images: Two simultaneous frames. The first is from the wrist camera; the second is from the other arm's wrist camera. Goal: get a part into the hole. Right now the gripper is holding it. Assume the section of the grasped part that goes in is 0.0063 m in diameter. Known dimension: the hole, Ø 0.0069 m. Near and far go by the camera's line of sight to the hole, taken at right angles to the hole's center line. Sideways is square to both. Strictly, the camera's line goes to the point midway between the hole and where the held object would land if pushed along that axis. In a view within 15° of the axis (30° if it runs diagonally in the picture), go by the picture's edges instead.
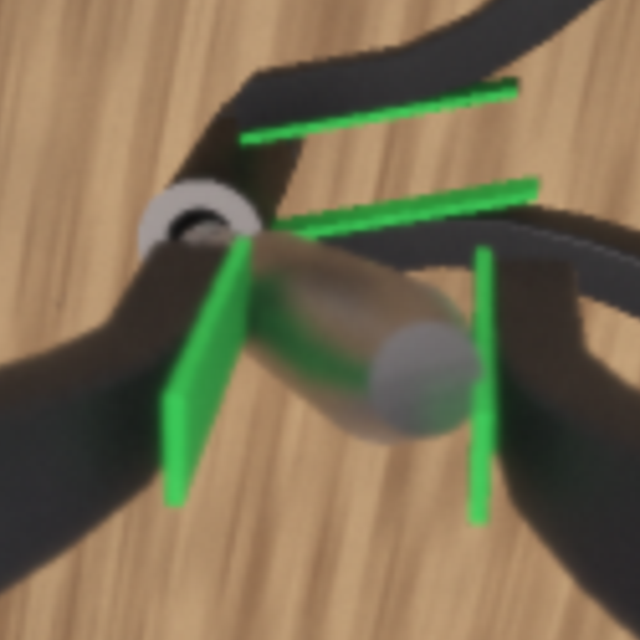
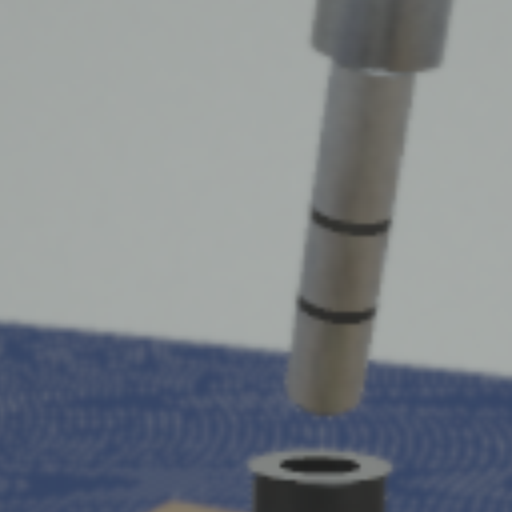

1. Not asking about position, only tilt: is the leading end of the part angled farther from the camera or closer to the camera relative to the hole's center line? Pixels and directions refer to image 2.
farther

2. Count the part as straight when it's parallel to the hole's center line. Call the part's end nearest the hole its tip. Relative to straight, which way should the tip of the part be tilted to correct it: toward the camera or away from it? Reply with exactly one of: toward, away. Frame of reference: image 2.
toward

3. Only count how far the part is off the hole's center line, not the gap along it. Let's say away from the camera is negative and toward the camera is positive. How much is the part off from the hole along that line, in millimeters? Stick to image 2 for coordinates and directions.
+1.7 mm

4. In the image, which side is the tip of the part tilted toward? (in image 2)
Left

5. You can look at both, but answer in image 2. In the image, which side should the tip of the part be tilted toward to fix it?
Right

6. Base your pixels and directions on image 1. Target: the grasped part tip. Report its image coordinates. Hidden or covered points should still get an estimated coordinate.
(208, 256)

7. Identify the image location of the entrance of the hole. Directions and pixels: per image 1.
(200, 242)

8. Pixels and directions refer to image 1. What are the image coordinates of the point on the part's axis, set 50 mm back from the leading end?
(338, 330)

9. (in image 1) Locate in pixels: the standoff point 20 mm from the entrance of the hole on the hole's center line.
(164, 310)

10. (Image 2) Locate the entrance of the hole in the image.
(320, 465)

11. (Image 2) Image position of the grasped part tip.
(321, 402)

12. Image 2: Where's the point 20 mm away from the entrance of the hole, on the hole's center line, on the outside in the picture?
(326, 227)

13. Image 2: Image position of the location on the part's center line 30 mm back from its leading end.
(376, 50)

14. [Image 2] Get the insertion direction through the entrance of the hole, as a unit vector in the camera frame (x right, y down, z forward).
[-0.03, 0.98, 0.18]

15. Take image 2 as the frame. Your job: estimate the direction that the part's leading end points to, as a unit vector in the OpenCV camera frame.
[-0.15, 0.85, 0.51]

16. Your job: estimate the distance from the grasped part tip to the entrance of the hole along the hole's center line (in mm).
5.8 mm

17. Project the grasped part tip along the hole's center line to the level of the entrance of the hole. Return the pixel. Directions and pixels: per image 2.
(320, 470)

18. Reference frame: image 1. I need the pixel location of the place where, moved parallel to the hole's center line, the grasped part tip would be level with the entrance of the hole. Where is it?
(217, 238)
